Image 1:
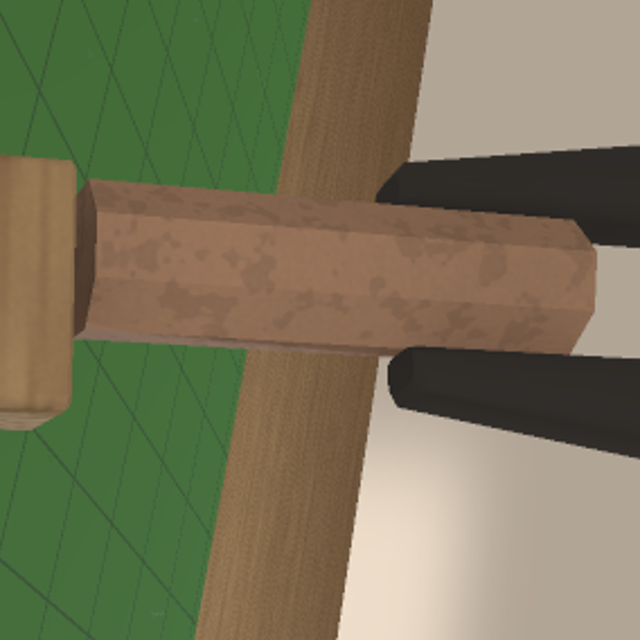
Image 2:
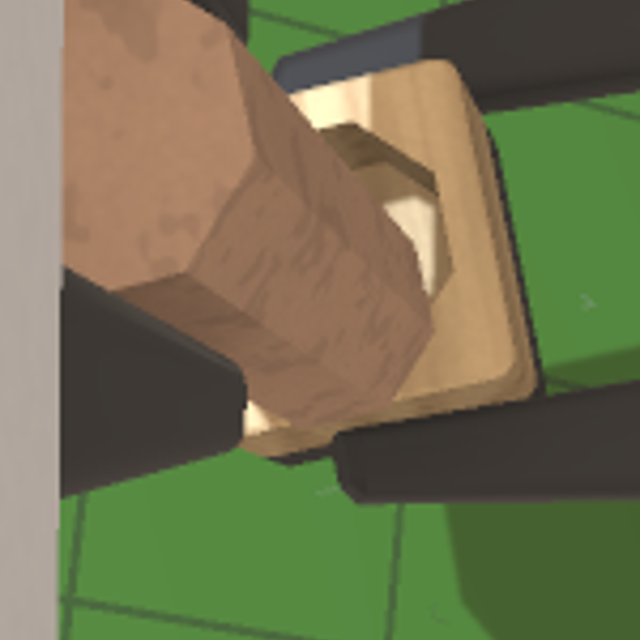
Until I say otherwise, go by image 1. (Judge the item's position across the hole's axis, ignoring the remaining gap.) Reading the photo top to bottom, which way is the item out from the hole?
Toward the top
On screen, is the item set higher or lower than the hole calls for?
higher
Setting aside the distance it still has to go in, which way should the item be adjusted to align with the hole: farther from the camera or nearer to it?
Nearer
